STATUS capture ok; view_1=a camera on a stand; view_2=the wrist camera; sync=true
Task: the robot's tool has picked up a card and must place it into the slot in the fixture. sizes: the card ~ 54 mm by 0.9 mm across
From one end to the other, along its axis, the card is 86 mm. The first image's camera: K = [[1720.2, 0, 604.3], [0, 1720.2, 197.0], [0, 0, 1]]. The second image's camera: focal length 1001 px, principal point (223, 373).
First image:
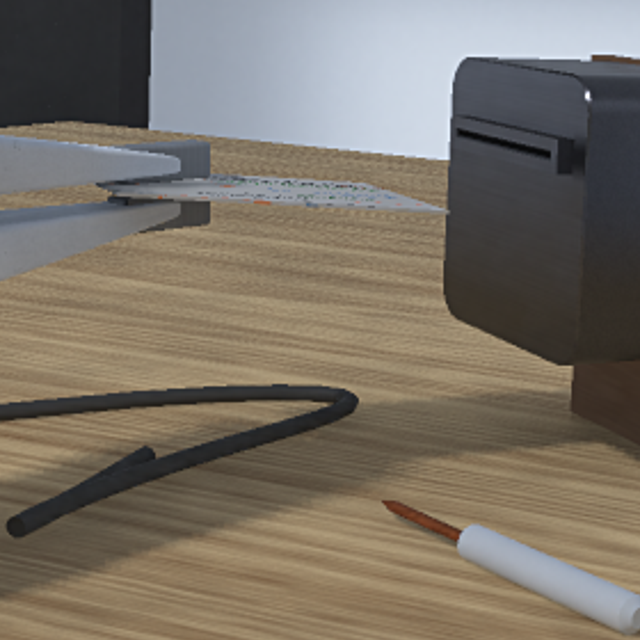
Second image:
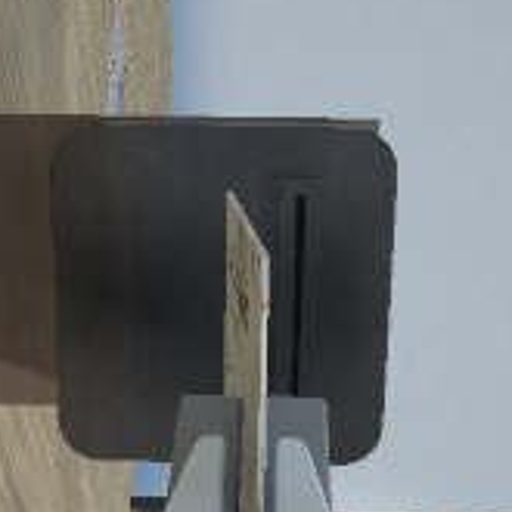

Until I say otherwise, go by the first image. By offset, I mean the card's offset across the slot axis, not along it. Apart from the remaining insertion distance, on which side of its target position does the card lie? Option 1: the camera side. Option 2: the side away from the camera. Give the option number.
2
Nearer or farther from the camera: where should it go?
nearer
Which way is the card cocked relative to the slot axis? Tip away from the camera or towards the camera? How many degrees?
0°
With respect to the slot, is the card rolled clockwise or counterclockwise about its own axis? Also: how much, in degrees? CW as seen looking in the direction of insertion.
0°
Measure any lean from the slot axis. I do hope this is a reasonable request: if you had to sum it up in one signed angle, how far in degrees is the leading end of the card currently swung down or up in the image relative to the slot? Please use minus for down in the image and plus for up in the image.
-4°
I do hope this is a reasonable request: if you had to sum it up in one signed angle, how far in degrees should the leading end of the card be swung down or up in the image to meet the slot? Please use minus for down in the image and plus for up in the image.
+4°
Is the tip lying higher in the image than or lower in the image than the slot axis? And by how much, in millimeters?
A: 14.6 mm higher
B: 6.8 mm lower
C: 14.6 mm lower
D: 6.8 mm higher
C
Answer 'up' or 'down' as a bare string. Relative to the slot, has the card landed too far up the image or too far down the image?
down
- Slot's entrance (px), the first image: (501, 143)
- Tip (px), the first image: (405, 197)
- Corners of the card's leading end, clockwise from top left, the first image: (367, 183), (447, 209), (446, 213), (367, 187)
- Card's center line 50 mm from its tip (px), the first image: (228, 187)
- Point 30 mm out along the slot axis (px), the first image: (401, 143)
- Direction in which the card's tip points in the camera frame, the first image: [0.85, 0.05, 0.53]
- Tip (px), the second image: (227, 325)
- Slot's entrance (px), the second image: (297, 317)
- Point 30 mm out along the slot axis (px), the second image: (303, 348)
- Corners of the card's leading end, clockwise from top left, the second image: (226, 198), (231, 198), (228, 445), (224, 445)
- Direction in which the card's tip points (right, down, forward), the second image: [-0.04, -0.26, 0.96]
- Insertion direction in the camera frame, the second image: [0.03, -0.26, 0.96]
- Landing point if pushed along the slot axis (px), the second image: (230, 300)
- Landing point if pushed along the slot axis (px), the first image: (492, 196)
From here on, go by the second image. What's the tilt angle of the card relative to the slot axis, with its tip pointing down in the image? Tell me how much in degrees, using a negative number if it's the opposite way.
0
